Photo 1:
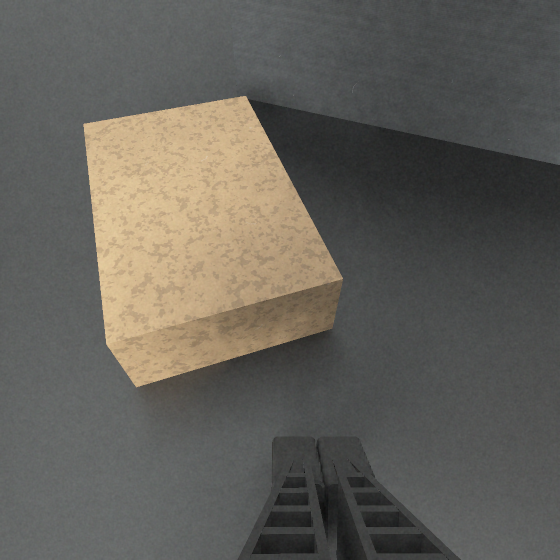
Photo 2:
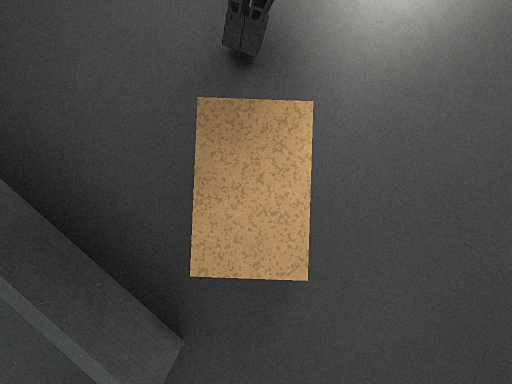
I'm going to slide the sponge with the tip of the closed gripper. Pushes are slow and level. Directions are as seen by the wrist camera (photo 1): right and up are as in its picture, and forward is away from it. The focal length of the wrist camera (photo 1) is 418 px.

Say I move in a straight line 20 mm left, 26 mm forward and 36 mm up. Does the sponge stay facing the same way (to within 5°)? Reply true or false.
true

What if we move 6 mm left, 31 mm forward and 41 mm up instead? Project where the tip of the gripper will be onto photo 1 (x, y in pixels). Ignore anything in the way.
[289, 296]

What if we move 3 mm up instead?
[315, 453]

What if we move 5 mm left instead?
[297, 464]

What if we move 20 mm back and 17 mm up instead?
[324, 426]
